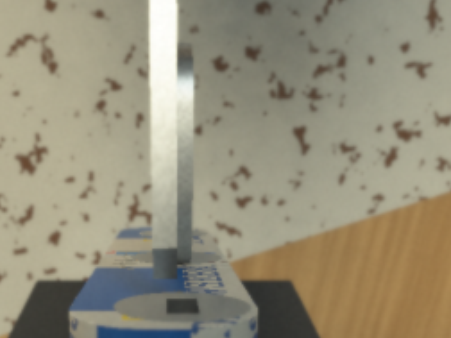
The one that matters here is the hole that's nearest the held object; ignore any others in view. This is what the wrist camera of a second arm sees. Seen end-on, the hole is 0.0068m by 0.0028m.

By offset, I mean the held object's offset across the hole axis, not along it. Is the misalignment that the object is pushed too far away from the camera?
Yes
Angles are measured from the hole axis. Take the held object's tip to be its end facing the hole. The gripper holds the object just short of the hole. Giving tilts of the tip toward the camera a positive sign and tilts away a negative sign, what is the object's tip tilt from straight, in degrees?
+2°
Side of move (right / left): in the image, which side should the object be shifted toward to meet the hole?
Right
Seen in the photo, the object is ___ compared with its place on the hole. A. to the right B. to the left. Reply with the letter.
B
